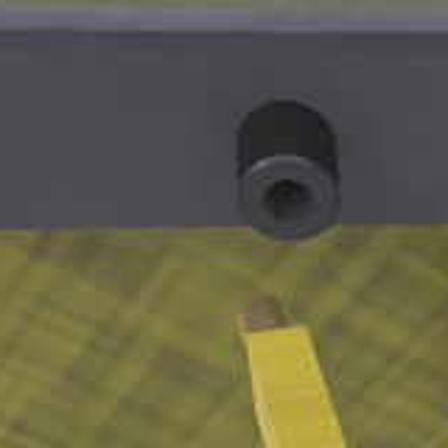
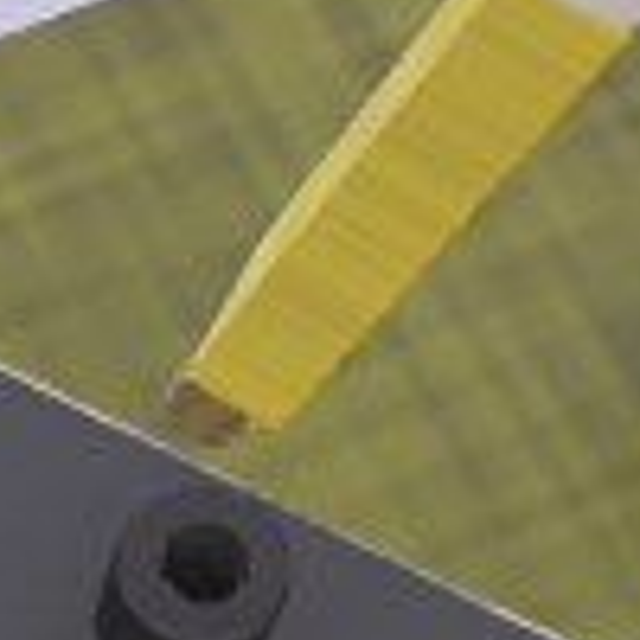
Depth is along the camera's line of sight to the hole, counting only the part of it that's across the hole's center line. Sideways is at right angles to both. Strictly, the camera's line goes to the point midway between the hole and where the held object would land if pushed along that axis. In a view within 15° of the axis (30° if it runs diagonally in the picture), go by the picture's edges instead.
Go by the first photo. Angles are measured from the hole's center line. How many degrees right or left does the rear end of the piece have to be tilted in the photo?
10° left.
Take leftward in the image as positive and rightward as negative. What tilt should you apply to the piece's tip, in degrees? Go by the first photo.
-10°
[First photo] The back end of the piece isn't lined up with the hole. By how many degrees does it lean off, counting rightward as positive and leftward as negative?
+10°
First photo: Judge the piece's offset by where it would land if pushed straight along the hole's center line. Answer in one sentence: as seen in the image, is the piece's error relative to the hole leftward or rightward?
Its error is leftward.
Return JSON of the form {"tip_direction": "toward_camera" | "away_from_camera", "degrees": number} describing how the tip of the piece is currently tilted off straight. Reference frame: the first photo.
{"tip_direction": "away_from_camera", "degrees": 5}
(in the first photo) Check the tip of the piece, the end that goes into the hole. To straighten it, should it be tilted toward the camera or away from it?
Toward the camera
